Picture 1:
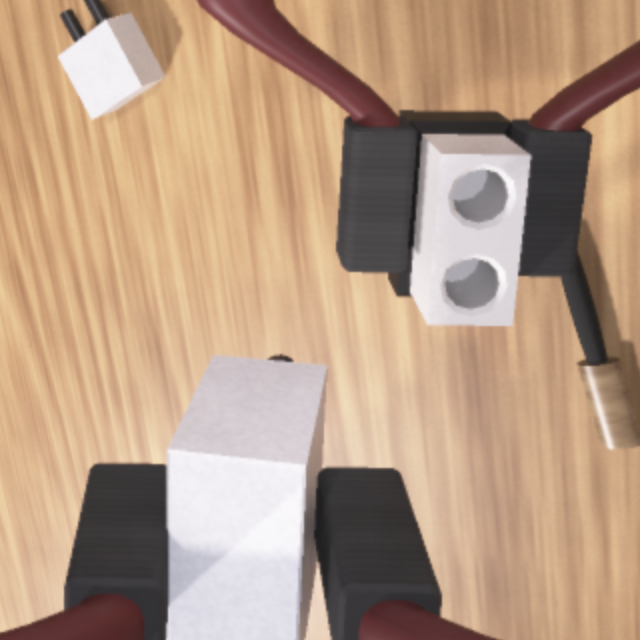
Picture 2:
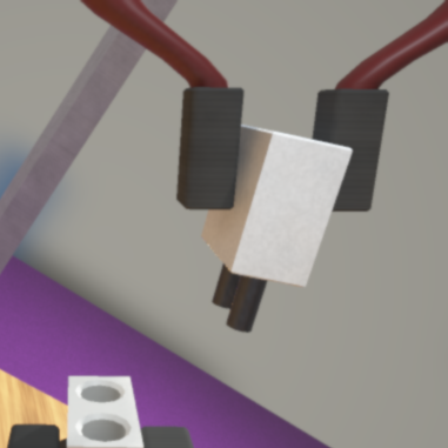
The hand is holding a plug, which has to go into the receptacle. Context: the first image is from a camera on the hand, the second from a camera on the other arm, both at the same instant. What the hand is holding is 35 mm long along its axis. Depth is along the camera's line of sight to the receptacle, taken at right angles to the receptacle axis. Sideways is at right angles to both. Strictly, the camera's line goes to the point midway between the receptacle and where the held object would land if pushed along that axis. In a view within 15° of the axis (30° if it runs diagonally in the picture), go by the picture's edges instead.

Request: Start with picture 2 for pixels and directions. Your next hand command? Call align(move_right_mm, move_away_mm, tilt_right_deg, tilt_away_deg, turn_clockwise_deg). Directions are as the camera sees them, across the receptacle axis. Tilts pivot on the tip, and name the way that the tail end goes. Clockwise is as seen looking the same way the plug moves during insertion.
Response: align(-21.5, -24.9, -11, -1, 0)
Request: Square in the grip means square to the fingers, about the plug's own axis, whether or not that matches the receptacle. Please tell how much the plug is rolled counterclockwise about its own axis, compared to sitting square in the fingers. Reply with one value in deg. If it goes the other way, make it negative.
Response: 0
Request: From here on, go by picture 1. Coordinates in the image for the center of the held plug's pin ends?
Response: (279, 415)
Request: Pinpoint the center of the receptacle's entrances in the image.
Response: (477, 242)
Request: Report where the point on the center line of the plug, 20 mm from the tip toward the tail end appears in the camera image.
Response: (255, 496)
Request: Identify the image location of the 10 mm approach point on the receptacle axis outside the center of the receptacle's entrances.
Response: (498, 267)
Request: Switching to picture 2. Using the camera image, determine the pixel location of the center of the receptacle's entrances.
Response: (101, 407)
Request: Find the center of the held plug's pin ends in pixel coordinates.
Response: (230, 315)
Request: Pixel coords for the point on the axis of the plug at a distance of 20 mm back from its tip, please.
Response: (261, 215)
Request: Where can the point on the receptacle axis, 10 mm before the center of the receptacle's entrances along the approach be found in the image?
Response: (103, 351)
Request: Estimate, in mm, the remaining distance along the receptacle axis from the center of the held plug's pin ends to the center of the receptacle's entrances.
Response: 9.0 mm
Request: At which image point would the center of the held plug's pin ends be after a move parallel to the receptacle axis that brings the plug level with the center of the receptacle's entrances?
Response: (226, 357)
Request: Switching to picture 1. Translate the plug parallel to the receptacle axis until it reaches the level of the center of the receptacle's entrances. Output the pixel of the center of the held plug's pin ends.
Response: (274, 384)
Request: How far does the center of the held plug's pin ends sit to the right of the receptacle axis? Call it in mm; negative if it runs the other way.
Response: -31.8
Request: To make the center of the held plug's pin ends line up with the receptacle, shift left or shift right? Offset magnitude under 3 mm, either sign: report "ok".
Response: Right
